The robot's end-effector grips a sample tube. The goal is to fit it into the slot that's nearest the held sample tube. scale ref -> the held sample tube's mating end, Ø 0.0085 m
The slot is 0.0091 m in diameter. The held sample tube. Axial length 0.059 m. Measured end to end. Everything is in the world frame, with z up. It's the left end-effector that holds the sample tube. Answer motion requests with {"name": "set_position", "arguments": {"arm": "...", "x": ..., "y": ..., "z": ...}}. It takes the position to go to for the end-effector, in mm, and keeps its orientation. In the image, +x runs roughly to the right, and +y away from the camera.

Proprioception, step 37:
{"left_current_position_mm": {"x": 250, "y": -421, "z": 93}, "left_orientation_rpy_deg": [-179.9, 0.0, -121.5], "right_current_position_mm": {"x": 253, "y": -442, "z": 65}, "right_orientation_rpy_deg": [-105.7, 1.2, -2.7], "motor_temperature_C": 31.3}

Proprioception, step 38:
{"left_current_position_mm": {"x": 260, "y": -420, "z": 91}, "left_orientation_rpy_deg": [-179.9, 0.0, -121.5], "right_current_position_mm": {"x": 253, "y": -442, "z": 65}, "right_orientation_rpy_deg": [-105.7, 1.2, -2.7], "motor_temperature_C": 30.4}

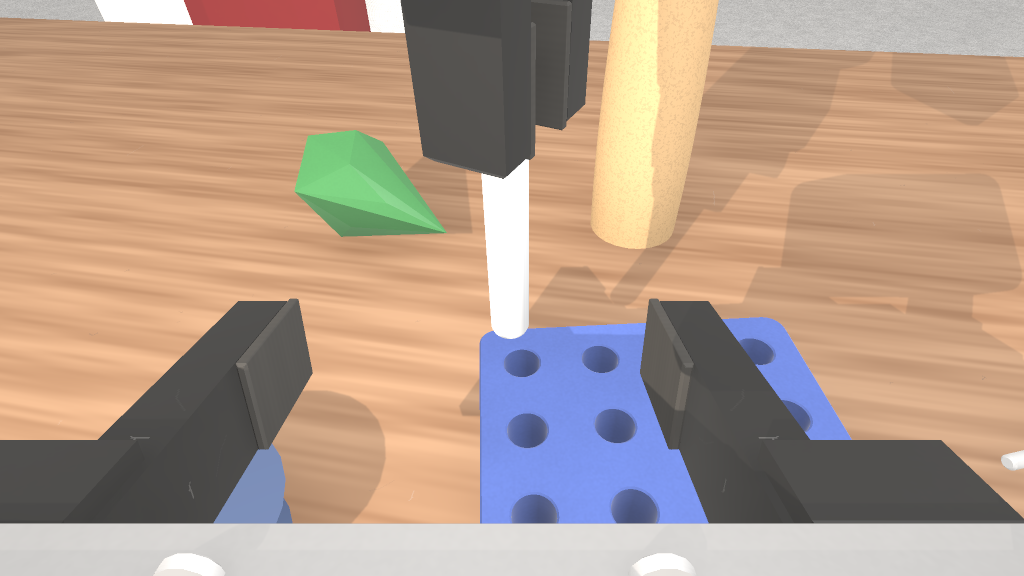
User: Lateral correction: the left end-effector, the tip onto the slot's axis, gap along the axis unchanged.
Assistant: {"name": "set_position", "arguments": {"arm": "left", "x": 263, "y": -416, "z": 91}}

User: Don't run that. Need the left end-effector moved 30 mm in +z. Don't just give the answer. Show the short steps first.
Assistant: Now at {"x": 260, "y": -420, "z": 91}
Move by {"x": 0, "y": 0, "z": 30}
x: 260 + 0 = 260
y: -420 + 0 = -420
z: 91 + 30 = 121
Final answer: {"name": "set_position", "arguments": {"arm": "left", "x": 260, "y": -420, "z": 121}}
